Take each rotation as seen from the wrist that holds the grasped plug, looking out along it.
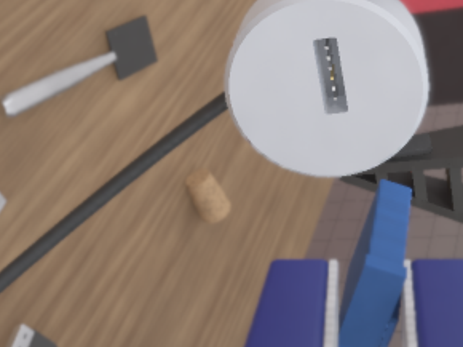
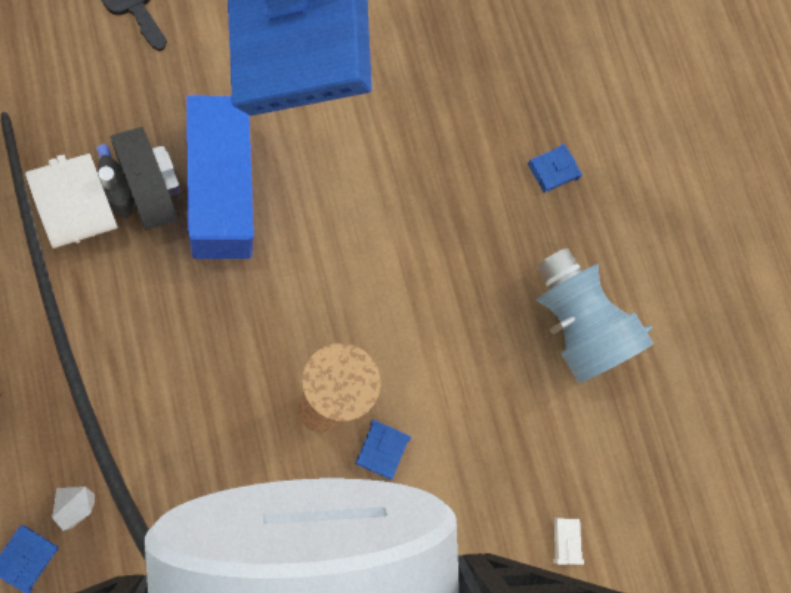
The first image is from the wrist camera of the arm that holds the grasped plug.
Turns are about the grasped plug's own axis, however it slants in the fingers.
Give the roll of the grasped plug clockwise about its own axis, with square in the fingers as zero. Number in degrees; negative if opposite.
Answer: 17
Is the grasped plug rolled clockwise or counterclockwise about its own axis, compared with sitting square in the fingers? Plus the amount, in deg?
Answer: clockwise, 17 degrees
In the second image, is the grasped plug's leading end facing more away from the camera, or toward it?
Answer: toward
